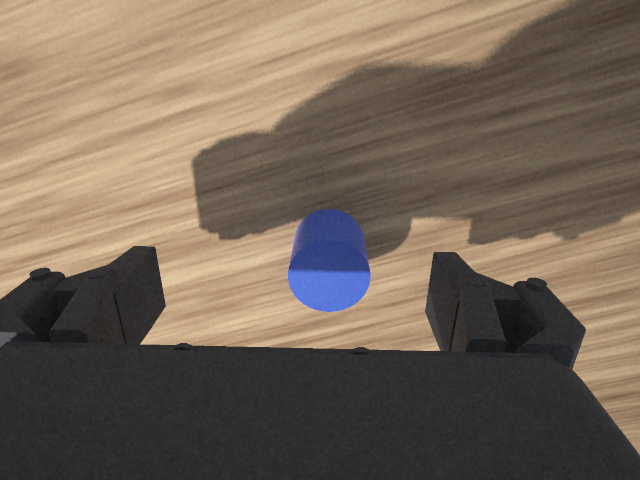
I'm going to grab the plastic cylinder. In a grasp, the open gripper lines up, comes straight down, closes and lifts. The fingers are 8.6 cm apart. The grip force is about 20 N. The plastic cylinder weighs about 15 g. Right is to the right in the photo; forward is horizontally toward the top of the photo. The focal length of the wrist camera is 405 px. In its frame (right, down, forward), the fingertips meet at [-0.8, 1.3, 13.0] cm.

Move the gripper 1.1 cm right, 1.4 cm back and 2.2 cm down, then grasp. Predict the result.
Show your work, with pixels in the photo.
Open fingertips: [216, 280] and [440, 284]
Their height above the table: 1.1 cm
Way in: clear.
The fingers overlap it by 1.7 cm from their tips.
Width at the pads: 2.6 cm
Once gripped, the pads press on it about 5° from head-on.
Weight: about 15 g
Center of mass: [329, 258], 0.8 cm horizontally from the middle of where it's gripped
The pads can hold that.
Answer: It's held firmly, and lifts cleanly.
